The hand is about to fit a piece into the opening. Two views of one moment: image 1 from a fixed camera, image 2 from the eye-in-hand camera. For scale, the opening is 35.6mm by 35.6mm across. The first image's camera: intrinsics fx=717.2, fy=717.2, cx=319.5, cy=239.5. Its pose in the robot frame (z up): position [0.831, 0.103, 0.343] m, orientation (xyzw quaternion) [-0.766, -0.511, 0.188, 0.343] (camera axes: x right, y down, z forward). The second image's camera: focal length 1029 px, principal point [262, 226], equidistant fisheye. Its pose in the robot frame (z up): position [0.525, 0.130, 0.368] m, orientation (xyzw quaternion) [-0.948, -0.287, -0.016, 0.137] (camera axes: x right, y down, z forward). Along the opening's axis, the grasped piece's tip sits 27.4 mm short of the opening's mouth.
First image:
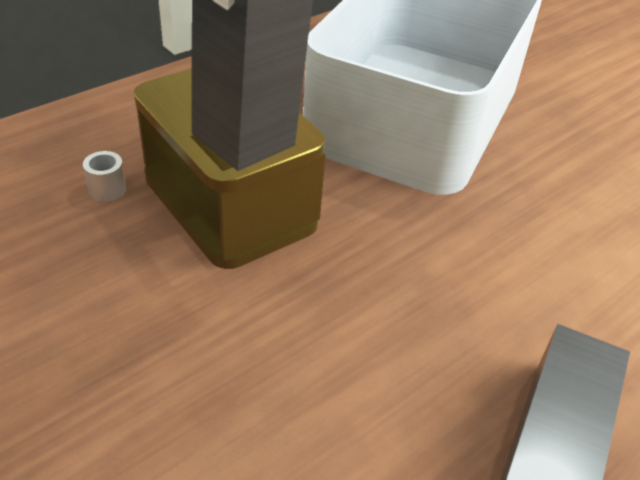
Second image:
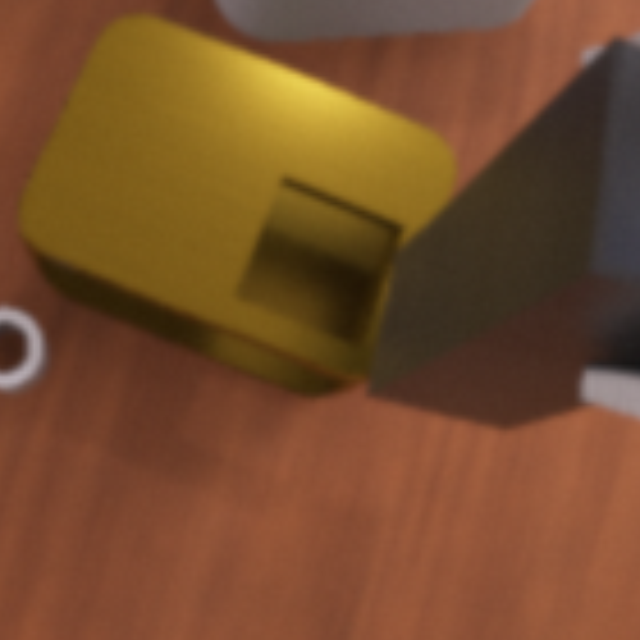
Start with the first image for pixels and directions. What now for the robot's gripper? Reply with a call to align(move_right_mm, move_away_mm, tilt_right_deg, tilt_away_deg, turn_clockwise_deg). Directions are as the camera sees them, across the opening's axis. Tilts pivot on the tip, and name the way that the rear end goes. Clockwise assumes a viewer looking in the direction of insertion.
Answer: align(-4.3, 35.9, -4, 0, 8)
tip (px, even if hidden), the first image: [243, 141]
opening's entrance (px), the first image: [234, 143]
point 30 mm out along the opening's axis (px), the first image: [233, 95]
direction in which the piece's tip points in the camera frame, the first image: [-0.12, 0.72, 0.68]
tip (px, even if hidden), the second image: [449, 343]
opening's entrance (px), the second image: [321, 260]
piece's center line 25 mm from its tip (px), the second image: [487, 321]
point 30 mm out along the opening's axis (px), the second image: [342, 232]
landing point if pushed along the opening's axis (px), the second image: [419, 358]
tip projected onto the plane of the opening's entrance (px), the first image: [244, 185]
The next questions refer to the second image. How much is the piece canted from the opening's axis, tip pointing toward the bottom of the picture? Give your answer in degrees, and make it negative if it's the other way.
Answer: 3
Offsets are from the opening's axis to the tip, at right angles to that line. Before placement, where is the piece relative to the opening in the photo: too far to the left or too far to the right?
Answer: It's too far to the right.
